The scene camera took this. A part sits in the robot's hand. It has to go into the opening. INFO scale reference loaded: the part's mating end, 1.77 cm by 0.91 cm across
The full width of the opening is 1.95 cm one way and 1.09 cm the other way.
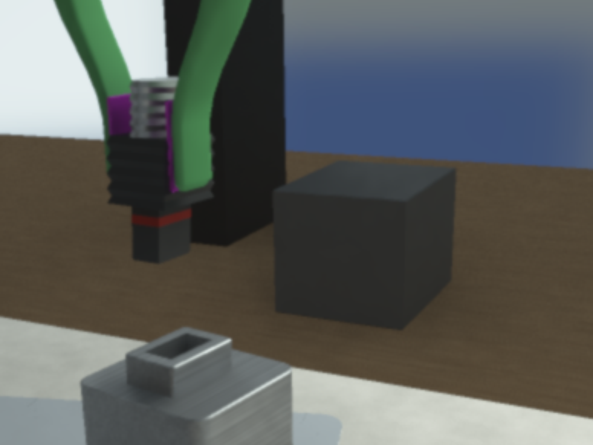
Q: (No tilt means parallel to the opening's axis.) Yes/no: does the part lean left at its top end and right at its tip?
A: no
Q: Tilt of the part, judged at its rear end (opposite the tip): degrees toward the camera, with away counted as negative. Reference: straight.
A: -2°
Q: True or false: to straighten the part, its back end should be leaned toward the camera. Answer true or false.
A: true
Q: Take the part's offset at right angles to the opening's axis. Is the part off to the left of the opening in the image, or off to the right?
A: It's off to the left.
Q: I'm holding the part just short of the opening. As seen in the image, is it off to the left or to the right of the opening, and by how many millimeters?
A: To the left, 3.6 mm
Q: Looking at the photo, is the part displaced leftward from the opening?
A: Yes
